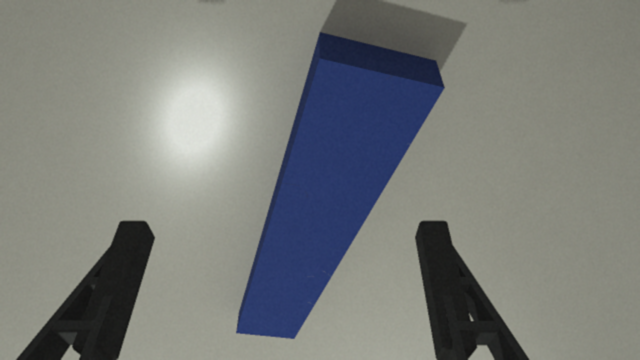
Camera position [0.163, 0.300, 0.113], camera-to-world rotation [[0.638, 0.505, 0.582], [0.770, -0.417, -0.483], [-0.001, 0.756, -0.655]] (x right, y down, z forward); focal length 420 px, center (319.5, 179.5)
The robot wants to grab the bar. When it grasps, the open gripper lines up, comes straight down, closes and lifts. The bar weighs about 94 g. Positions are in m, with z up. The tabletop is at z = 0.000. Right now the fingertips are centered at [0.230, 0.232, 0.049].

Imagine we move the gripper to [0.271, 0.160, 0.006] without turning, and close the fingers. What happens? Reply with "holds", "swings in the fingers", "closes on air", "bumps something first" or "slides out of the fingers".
bumps something first
